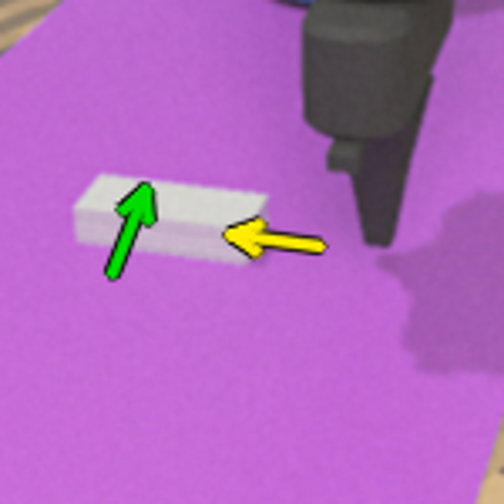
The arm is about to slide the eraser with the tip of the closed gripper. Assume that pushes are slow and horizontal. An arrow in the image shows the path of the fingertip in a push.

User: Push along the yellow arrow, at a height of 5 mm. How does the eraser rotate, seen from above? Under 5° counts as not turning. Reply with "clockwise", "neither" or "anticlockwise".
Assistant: neither
